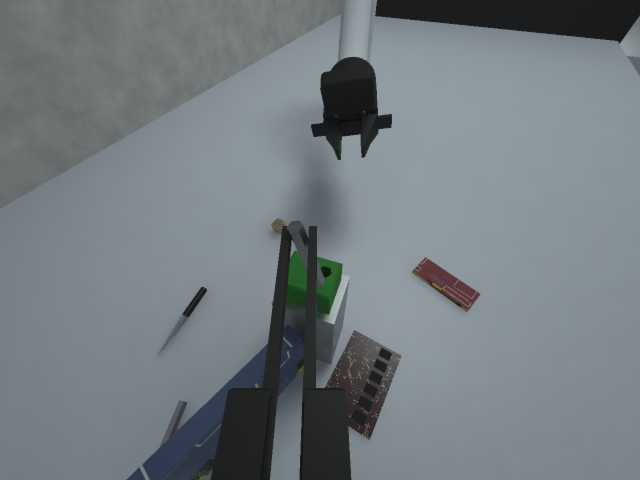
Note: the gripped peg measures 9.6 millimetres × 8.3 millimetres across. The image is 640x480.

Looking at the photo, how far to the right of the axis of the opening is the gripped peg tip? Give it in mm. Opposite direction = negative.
-5
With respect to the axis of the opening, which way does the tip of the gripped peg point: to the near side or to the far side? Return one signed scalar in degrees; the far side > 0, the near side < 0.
1
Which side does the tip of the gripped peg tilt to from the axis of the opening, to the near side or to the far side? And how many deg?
1 deg to the far side
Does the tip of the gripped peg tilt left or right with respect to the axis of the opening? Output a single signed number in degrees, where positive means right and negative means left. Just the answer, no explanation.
11
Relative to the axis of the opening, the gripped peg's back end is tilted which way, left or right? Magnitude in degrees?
11 deg left
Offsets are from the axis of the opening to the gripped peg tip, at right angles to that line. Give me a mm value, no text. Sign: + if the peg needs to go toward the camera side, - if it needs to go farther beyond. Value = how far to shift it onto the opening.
-15
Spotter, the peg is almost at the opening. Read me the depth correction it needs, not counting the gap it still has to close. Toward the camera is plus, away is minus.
-15 mm
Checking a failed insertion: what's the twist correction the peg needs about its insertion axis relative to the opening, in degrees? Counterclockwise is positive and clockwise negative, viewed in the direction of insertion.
-20°
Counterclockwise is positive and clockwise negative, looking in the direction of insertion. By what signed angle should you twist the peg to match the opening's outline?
-20°
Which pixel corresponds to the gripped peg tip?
(318, 281)
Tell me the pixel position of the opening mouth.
(324, 271)
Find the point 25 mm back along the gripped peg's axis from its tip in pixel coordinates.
(310, 262)
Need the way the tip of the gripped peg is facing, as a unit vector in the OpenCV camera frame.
[0.21, 0.60, 0.77]
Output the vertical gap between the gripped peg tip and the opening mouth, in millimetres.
11
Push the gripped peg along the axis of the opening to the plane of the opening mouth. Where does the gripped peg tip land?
(318, 288)
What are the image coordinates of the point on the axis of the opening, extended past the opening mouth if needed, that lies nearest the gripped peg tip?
(324, 263)
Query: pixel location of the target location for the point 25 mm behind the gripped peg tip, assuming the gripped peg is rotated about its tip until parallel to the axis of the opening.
(318, 261)
